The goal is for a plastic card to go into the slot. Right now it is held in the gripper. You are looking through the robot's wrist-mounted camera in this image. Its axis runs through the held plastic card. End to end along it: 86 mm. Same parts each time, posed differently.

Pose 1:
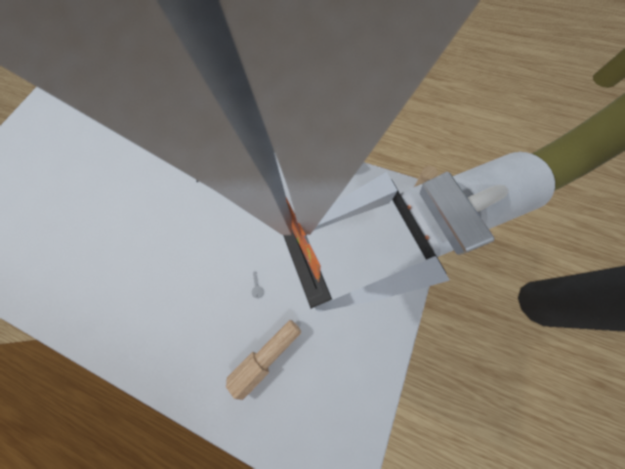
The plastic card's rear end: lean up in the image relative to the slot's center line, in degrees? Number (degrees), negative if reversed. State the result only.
-2.8

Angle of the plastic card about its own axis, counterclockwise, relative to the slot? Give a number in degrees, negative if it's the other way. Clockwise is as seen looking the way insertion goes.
4.4

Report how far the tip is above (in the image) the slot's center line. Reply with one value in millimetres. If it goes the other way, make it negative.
2

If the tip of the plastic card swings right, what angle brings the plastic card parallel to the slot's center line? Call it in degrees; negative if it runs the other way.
-1.3
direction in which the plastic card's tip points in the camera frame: [0.02, 0.28, 0.96]

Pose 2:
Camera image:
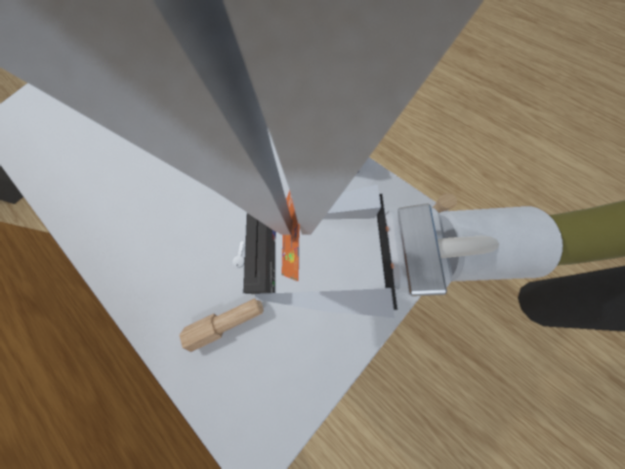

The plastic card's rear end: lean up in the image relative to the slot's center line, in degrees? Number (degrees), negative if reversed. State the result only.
-7.3

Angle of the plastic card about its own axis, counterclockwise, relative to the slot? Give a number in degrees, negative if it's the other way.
-1.8

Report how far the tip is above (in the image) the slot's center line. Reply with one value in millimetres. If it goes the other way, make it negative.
0

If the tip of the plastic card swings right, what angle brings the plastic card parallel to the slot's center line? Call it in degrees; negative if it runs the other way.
12.8
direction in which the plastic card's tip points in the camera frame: [-0.21, 0.15, 0.97]
